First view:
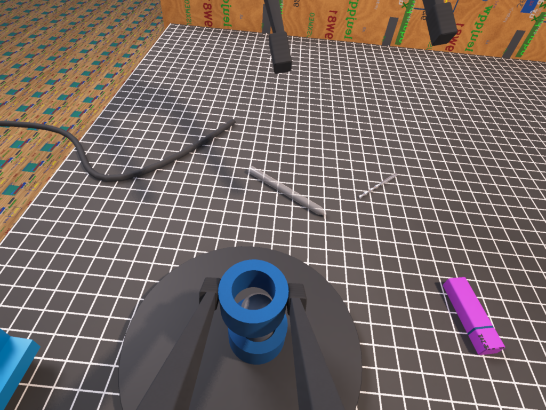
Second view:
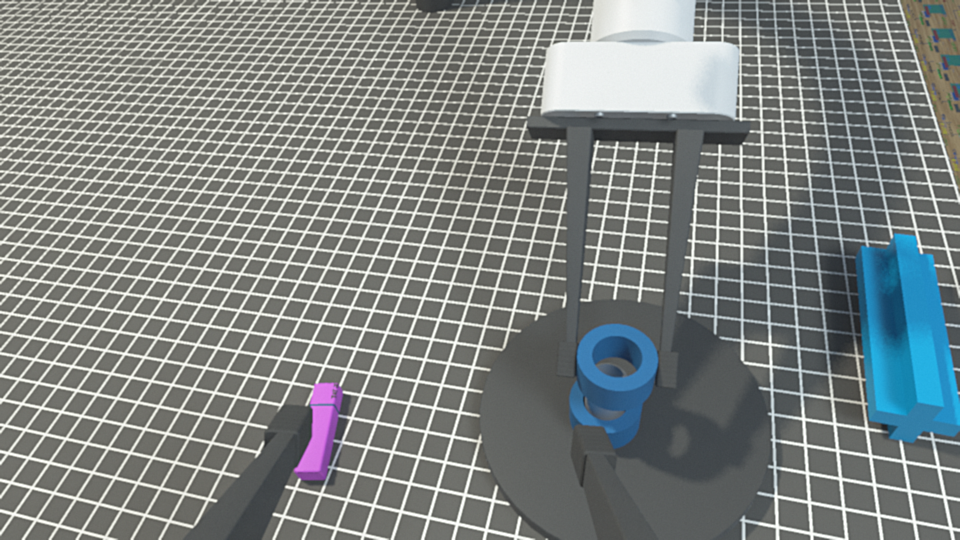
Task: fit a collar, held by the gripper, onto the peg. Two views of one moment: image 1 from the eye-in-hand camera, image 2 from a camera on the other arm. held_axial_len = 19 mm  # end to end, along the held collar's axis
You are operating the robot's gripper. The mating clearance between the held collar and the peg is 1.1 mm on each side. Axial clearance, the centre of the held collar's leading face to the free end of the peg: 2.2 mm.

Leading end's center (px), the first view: (253, 305)
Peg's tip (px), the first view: (259, 307)
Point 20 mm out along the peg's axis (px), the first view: (260, 290)
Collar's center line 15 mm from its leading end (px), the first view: (253, 293)
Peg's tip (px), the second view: (607, 378)
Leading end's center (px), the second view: (614, 377)
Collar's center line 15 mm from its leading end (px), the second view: (616, 361)
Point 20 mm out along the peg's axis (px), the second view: (608, 357)
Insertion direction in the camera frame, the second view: [0.11, 0.65, 0.75]
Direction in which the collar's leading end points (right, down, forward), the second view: [0.09, 0.65, 0.75]
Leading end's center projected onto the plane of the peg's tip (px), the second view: (614, 379)
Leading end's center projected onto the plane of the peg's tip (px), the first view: (253, 307)
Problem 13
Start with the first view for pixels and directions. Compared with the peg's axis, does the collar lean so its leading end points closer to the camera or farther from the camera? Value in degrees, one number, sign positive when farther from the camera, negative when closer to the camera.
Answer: 0
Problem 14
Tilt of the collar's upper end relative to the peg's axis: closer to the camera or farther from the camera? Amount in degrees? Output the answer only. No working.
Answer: 0°
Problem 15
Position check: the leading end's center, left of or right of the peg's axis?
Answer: Left
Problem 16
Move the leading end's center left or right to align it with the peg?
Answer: Right
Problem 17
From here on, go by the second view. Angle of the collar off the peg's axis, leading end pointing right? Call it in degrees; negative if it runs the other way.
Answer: -1
